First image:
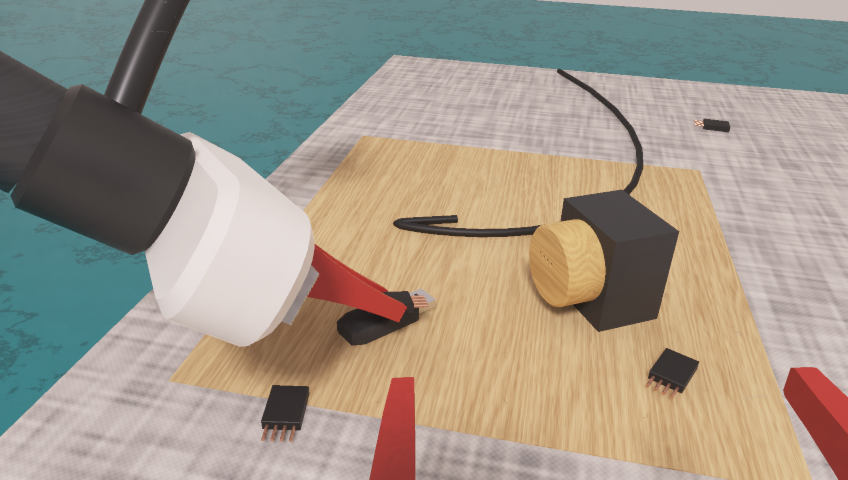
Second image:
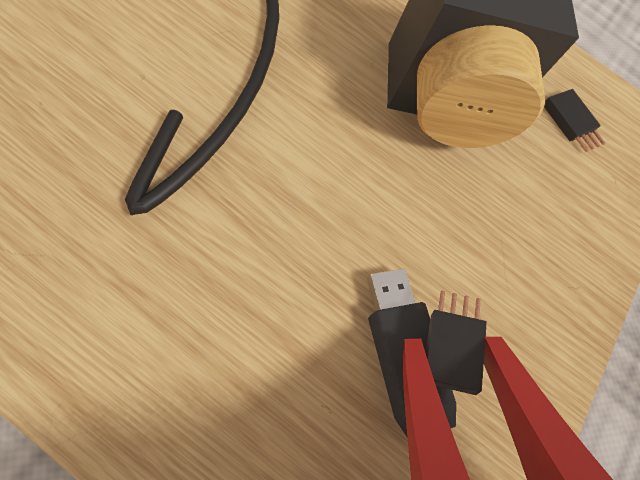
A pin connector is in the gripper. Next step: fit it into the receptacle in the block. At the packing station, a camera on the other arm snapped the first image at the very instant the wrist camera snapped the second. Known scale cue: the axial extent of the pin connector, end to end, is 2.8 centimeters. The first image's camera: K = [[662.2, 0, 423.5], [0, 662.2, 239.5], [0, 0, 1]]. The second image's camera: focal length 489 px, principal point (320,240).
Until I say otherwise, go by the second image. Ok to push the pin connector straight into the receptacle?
No. Tilt the pin connector's rear end 7 degrees to the right and 8 degrees further from the camera, pivoting on its tip. Twist it 13 degrees clockwise, as seen from its rear end. Move the pin connector 7.3 mm to the right and 10.2 mm nearer to the camera. Then slide it straight in.
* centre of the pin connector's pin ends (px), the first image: (426,301)
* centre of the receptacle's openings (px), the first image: (545,258)
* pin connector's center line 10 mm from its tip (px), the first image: (404,301)
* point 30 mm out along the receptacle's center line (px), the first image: (488,269)
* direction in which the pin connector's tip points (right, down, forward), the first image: [0.98, -0.02, 0.19]
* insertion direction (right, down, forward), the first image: [0.94, -0.15, 0.30]
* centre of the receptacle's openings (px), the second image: (475,108)
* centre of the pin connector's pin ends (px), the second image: (460,295)
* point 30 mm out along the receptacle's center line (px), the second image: (480,189)
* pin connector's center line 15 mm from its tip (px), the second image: (455,343)
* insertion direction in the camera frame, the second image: [0.08, -0.91, 0.41]
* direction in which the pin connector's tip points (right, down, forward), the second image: [0.23, -0.85, 0.48]
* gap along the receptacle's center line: 59.6 mm
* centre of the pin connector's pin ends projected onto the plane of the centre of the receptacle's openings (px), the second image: (453,130)
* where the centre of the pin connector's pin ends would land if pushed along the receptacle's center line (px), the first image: (541,279)
